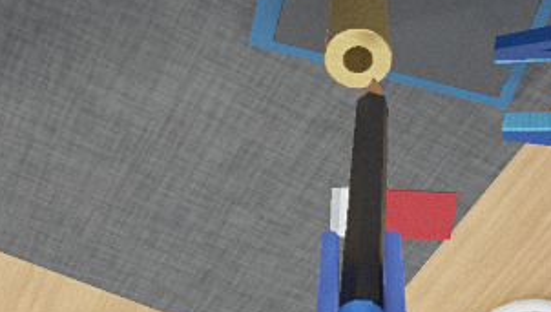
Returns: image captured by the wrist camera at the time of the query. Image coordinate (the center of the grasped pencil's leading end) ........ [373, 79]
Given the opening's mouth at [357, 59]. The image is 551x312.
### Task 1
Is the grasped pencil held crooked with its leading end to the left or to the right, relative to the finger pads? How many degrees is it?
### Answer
Right, 3°

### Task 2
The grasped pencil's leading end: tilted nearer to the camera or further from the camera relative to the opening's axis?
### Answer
Nearer

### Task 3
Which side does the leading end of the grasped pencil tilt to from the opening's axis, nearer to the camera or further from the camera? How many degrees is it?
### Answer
Nearer, 4°

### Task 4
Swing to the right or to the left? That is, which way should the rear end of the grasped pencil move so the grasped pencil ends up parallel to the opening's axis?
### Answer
Right

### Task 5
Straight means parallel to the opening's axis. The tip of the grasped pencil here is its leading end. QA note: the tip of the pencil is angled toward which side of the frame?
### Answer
Right

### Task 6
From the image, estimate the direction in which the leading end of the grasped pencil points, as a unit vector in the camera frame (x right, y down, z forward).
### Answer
[0.05, -0.51, 0.86]

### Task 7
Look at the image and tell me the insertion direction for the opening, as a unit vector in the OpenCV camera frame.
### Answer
[0.00, -0.45, 0.89]

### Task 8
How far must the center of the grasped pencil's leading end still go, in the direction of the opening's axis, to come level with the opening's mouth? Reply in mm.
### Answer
11.3 mm

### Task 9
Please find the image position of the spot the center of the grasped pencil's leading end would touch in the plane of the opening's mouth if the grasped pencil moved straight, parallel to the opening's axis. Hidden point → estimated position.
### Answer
[373, 60]
